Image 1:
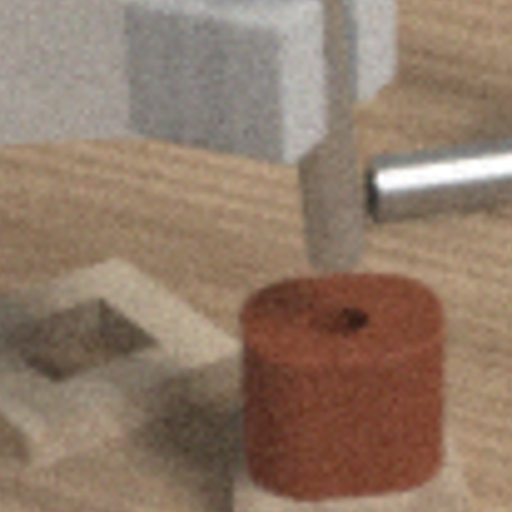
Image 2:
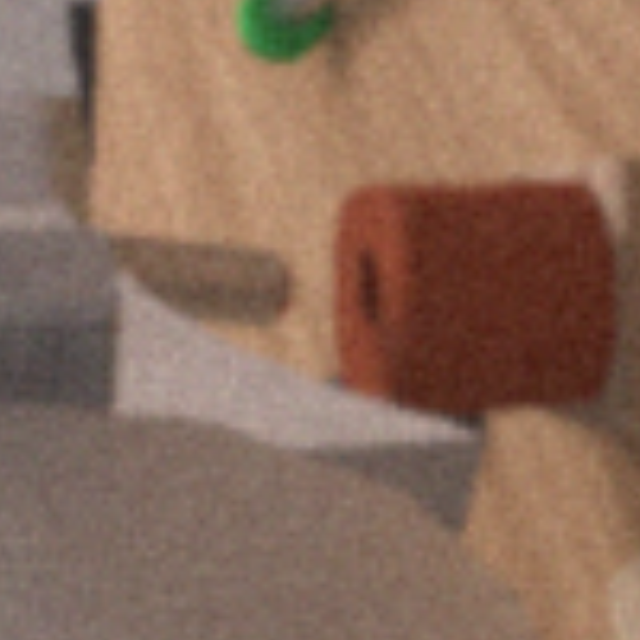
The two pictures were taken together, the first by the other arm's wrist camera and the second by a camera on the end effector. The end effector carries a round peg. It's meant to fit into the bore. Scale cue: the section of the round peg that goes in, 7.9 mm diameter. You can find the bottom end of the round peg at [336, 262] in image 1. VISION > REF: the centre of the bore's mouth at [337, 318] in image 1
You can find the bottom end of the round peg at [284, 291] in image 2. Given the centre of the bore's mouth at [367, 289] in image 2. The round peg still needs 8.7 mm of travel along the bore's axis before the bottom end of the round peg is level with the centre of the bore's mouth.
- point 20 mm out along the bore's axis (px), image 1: [335, 187]
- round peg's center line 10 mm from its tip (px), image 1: [331, 202]
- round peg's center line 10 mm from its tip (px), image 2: [189, 281]
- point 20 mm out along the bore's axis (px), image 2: [174, 295]
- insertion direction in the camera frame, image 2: [1.00, -0.02, 0.04]
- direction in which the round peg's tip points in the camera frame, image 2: [0.99, 0.12, 0.11]
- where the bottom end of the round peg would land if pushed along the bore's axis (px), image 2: [367, 289]
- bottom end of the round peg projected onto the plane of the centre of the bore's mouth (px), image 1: [337, 318]

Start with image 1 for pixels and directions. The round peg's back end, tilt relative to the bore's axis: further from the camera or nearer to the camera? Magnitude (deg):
nearer, 8.5°

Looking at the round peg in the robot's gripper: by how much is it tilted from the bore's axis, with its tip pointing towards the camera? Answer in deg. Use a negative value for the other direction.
-8.5

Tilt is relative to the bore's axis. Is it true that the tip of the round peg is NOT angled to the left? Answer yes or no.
yes

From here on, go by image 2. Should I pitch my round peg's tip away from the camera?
No.

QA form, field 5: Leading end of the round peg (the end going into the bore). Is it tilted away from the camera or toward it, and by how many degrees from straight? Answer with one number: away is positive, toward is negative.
4.8°
